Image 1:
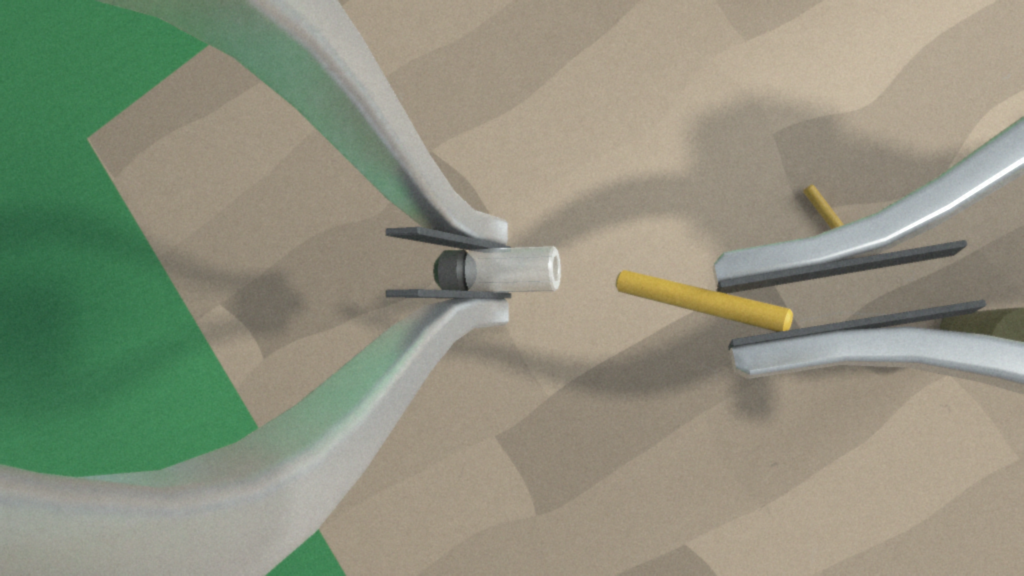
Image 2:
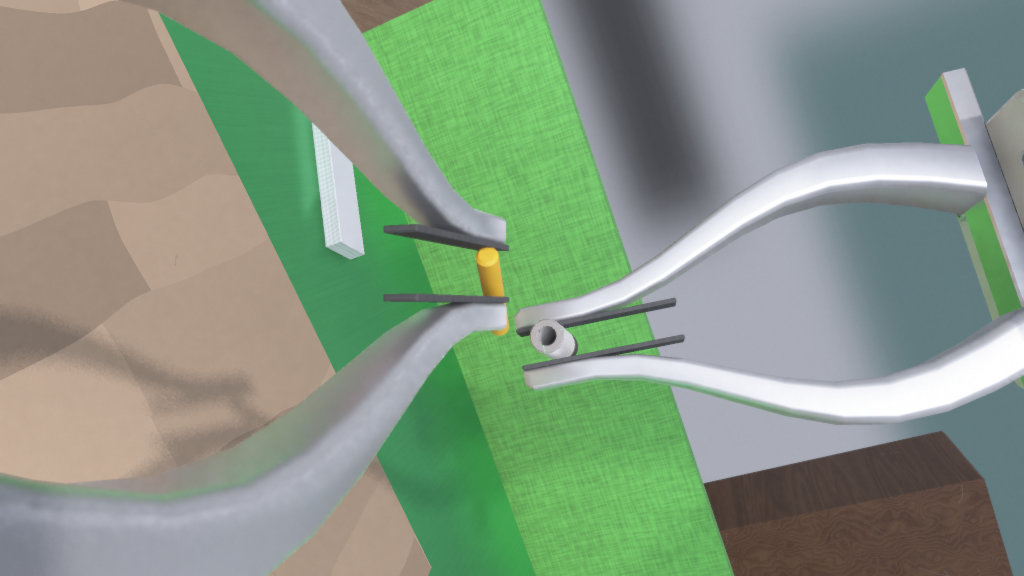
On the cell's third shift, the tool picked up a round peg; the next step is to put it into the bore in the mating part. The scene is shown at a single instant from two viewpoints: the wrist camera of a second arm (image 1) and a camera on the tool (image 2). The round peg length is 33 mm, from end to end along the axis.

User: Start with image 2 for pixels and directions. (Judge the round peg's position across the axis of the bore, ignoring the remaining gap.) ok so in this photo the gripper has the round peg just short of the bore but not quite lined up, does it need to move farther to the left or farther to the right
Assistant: farther to the right
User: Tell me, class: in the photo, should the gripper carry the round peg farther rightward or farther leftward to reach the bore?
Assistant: It should carry it farther rightward.
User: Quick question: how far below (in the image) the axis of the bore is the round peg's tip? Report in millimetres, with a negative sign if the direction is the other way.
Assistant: -0.6
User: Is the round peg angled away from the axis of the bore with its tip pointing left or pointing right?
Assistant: left
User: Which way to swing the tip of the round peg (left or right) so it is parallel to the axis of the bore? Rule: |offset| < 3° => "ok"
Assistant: right
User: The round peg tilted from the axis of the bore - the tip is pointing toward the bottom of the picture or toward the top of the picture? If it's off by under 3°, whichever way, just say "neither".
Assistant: down
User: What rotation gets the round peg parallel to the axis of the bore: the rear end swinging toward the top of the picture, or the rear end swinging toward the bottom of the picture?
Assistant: down
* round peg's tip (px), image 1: (619,280)
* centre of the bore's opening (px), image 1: (556,268)
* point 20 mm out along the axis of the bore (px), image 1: (663,265)
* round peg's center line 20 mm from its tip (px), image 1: (718,304)
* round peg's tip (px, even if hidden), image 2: (499,327)
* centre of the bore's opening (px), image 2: (546,335)
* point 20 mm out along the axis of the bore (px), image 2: (528,322)
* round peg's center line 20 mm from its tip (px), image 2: (492,286)
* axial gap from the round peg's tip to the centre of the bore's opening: 10.6 mm
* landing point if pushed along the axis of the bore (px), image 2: (510,334)
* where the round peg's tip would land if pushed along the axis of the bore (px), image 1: (566,281)
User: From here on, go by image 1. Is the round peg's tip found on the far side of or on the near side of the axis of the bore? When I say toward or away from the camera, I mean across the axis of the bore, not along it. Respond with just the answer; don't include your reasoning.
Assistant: far side
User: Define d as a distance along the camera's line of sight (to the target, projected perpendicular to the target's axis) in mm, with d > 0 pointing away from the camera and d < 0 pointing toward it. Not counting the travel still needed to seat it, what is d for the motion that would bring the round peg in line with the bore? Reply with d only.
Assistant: -8.7
